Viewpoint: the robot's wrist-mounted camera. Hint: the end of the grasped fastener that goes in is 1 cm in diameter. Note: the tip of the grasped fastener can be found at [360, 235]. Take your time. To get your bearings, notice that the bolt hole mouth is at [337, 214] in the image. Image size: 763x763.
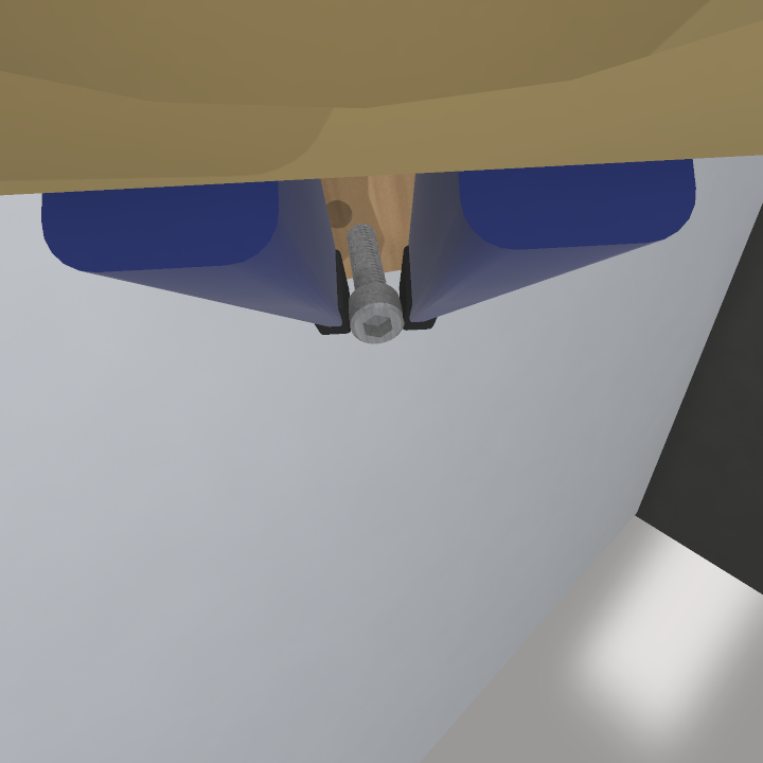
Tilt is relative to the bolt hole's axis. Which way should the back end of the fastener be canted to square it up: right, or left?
It should be canted left.
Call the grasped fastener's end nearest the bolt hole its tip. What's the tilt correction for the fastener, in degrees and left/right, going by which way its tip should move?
5.2° right
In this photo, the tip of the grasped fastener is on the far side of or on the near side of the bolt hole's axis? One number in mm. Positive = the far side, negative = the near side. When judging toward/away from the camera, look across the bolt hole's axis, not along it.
0
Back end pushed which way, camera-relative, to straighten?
Toward the camera.
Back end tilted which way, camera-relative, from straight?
Away from the camera.
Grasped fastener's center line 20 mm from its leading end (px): [367, 270]
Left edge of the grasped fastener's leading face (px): [346, 235]
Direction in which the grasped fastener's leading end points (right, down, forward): [-0.13, -0.74, 0.66]
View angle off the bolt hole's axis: 27.1°
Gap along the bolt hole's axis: 14 mm
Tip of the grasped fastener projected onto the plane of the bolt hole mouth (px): [360, 215]
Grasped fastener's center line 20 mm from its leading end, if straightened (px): [361, 267]
